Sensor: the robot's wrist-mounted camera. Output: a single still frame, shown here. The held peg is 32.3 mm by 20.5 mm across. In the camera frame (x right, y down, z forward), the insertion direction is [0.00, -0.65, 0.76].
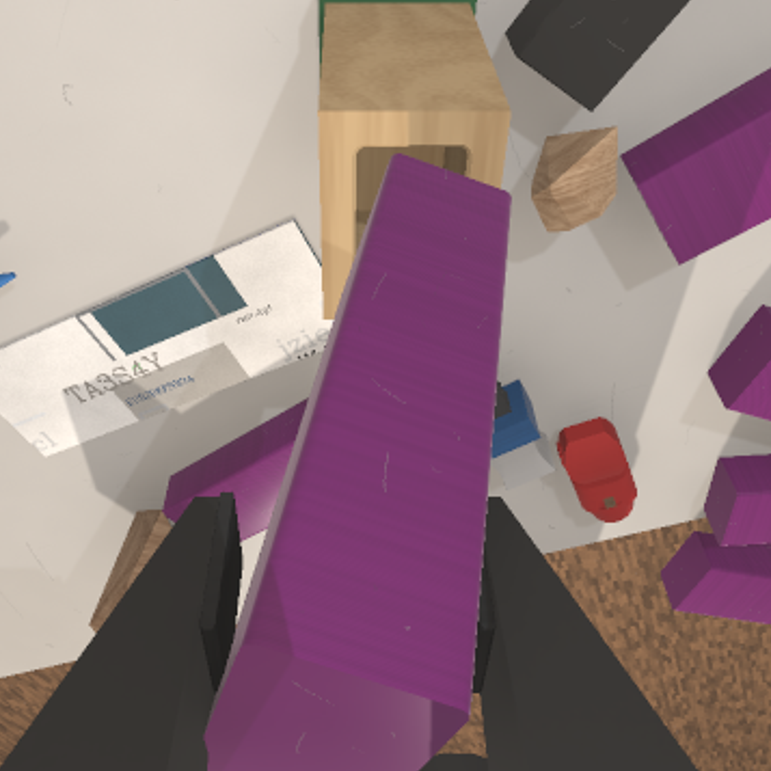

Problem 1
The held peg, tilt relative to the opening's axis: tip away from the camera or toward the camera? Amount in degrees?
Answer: 1° toward

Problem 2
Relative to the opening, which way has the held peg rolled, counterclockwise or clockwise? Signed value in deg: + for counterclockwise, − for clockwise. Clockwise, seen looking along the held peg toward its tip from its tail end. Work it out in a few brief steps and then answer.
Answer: Across its tip, its midline runs from (363, 231) to (476, 271)
Matched to the opening, that would run from (361, 245) to (480, 257)
So it's rolled about 16° clockwise
So: -16

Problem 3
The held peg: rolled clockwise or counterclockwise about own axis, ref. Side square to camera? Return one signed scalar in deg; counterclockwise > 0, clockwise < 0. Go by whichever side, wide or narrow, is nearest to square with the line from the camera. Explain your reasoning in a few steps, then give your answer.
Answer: Across its tip, its midline runs from (363, 231) to (476, 271)
Square to the camera, that would run from (362, 239) to (479, 263)
So it's rolled about 9° clockwise
So: -9

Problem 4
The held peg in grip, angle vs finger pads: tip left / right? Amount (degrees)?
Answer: 11° right

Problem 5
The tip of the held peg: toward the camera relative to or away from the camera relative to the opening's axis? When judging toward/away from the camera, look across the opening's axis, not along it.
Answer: Toward

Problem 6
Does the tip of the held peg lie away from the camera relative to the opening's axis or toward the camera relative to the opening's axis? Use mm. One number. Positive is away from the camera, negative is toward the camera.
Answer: -9.1

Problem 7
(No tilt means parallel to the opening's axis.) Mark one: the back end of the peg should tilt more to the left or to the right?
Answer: right

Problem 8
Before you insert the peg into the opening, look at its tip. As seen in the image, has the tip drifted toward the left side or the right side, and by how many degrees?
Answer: The right side, 11 degrees

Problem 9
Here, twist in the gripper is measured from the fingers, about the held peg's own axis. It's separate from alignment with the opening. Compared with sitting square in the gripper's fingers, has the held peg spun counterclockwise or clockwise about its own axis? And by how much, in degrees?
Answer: 16° clockwise

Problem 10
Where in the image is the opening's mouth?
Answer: (408, 225)

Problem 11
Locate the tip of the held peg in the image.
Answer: (420, 251)

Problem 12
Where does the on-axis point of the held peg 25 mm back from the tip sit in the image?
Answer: (400, 346)

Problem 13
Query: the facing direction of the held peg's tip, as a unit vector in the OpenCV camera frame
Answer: [0.19, -0.68, 0.71]

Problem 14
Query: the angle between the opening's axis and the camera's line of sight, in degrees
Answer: 30

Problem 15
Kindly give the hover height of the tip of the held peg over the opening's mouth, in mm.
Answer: 25.1

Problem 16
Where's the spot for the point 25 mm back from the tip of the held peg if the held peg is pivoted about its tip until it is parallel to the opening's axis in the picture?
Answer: (432, 341)

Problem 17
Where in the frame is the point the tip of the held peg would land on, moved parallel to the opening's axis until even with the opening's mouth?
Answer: (411, 183)

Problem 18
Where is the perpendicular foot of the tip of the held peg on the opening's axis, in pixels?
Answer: (416, 296)

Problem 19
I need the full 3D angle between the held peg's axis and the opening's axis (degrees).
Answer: 11
